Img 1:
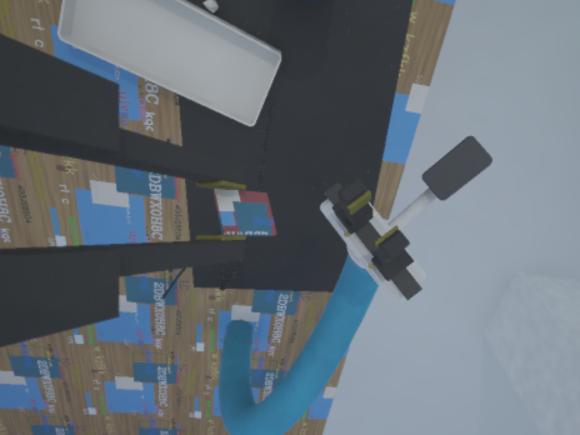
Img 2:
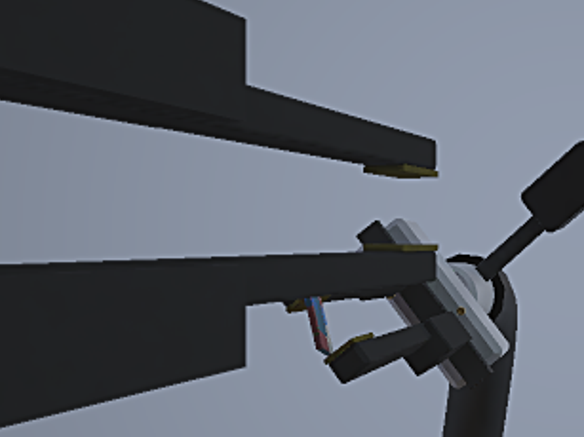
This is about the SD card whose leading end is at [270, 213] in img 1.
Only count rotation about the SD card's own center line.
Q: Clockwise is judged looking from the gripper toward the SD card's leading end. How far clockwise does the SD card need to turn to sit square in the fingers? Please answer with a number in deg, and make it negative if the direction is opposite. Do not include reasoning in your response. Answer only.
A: 21
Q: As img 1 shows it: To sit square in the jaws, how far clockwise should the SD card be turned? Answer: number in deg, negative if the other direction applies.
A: 21
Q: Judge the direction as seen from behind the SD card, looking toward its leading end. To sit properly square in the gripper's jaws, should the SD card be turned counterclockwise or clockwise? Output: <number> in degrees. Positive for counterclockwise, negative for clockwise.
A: -21
